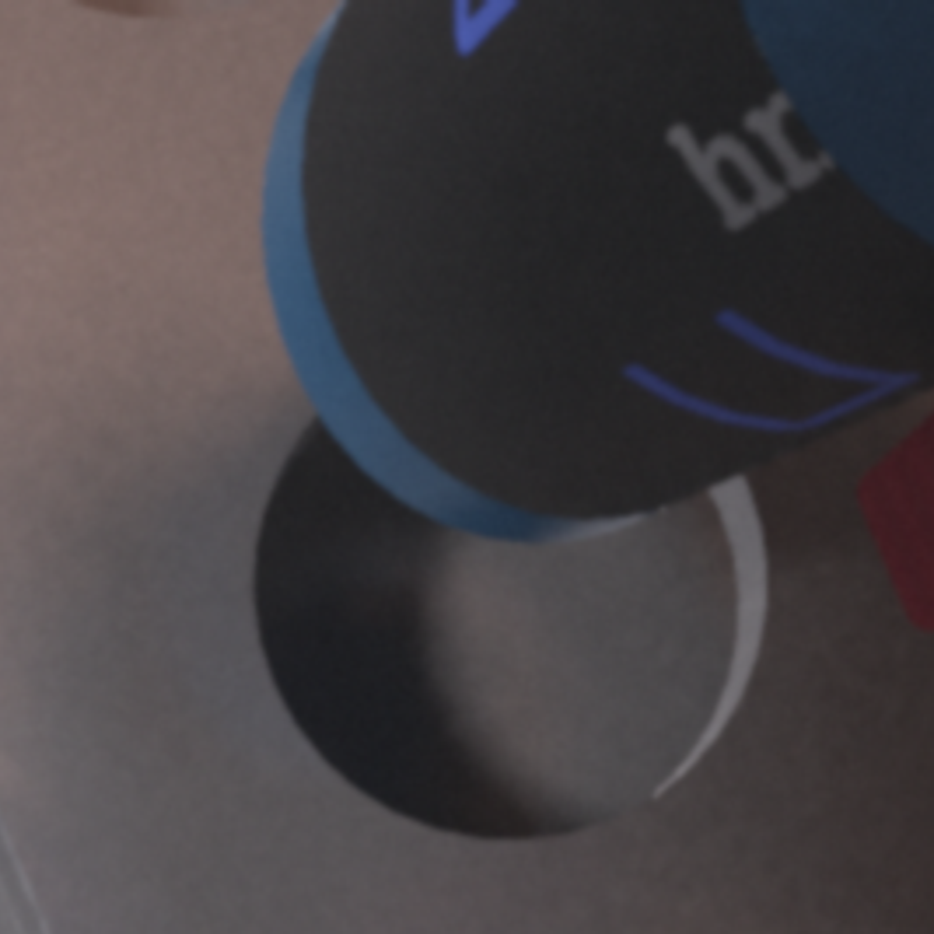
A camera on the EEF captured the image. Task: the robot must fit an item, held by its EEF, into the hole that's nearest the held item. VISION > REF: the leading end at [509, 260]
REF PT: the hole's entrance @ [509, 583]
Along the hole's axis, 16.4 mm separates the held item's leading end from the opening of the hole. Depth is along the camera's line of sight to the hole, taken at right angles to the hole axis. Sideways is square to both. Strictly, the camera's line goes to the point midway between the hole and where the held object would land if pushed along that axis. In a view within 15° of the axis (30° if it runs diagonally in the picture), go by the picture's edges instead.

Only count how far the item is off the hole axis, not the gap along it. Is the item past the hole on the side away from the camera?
Yes
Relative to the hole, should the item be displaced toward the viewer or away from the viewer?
Toward the viewer
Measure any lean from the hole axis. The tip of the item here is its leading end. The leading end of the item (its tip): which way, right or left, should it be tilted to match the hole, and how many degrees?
Right, 16.2°
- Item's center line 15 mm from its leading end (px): [694, 119]
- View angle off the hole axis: 23.6 degrees
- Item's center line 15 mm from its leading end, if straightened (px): [605, 68]
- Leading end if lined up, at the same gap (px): [597, 464]
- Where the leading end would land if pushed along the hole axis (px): [434, 409]
